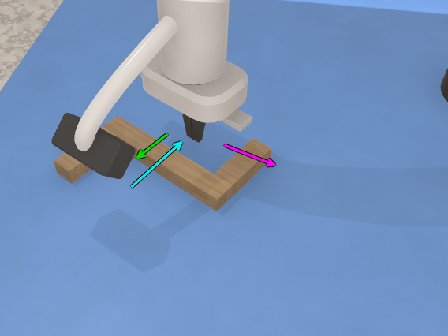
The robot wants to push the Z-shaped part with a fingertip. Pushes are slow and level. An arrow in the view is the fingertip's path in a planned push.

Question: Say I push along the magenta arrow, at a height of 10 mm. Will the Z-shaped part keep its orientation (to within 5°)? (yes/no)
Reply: no

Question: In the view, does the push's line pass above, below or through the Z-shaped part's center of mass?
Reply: Above it

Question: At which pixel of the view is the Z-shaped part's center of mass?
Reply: (164, 160)
